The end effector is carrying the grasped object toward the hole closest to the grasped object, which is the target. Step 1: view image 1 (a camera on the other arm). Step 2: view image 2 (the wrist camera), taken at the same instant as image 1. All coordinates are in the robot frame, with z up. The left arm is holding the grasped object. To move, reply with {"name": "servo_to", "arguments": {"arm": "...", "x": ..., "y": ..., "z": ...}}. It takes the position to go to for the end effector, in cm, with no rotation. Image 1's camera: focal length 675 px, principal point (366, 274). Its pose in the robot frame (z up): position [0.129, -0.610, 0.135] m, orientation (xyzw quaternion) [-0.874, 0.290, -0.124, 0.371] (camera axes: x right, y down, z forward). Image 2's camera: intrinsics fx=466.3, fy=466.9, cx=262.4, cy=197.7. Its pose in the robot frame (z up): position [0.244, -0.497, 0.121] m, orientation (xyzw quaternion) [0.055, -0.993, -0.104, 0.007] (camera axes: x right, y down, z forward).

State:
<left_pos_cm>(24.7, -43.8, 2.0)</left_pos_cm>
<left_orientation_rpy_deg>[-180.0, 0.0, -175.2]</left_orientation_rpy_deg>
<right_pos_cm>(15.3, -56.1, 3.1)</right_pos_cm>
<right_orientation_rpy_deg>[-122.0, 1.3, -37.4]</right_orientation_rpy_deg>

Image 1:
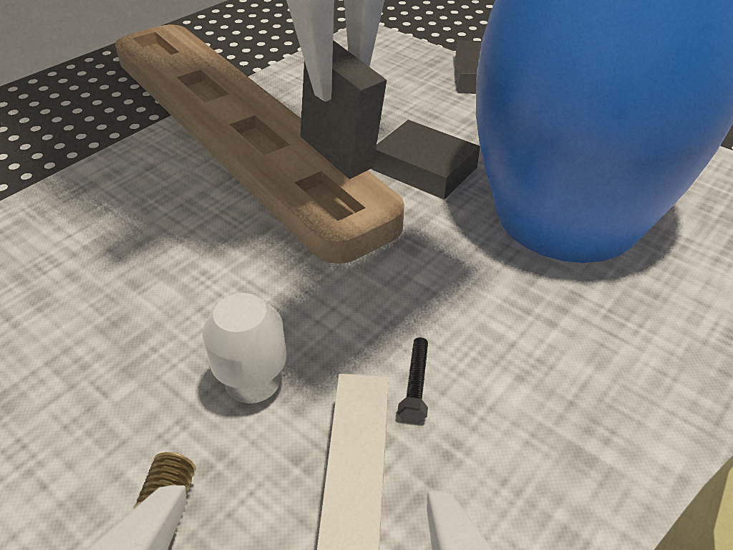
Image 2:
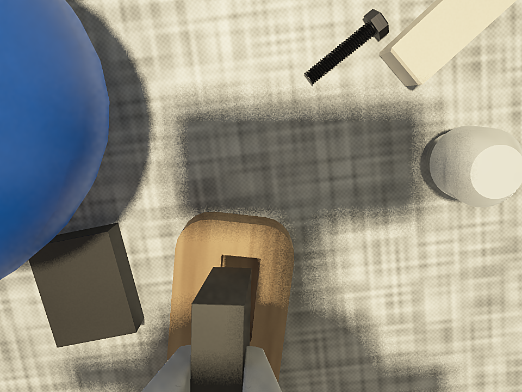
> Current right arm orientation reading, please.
[-122.0, 1.3, -37.4]
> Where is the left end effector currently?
(24.7, -43.8, 2.0)
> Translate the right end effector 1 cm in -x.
{"name": "servo_to", "arguments": {"arm": "right", "x": 14.3, "y": -56.1, "z": 3.1}}
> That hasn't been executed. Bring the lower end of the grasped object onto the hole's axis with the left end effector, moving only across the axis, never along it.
{"name": "servo_to", "arguments": {"arm": "left", "x": 24.6, "y": -43.3, "z": 2.0}}
